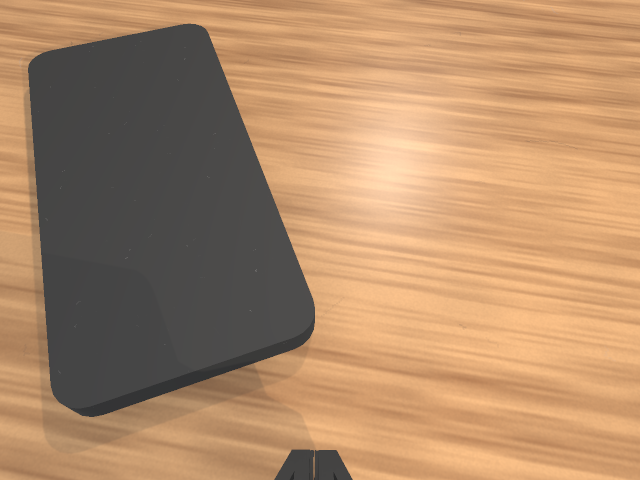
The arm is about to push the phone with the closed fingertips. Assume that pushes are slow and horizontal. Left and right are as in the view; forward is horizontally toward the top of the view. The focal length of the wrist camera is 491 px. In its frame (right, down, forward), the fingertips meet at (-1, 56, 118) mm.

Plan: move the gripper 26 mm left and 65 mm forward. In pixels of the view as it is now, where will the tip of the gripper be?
(231, 242)

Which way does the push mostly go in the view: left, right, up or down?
up

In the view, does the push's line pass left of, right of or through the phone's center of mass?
Right of it

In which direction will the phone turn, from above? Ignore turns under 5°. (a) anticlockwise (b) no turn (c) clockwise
a

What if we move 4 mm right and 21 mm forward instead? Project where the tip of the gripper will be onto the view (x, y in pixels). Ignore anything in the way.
(328, 383)

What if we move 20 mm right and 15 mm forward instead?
(391, 406)

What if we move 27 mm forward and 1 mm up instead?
(314, 360)
